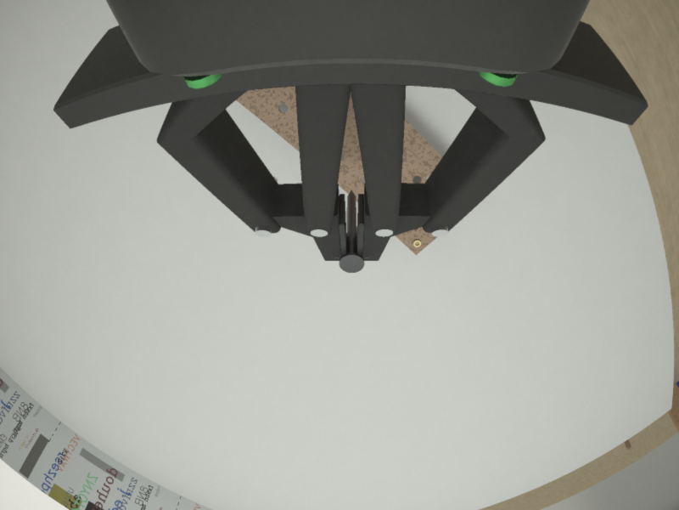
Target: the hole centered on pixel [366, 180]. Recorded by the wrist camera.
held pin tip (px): [351, 190]
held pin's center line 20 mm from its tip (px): [351, 217]
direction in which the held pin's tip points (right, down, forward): [0.02, -0.68, 0.73]
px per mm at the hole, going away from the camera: 2.0
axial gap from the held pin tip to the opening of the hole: 0.0170 m
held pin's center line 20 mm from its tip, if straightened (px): [349, 207]
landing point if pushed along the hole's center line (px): [353, 179]
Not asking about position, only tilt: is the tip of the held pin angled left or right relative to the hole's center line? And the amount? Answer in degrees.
left, 3 deg
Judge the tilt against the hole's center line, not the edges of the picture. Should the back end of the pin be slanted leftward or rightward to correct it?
It should be slanted leftward.
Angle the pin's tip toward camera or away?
away
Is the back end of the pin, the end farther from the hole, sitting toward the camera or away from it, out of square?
Away from it
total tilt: 13 deg
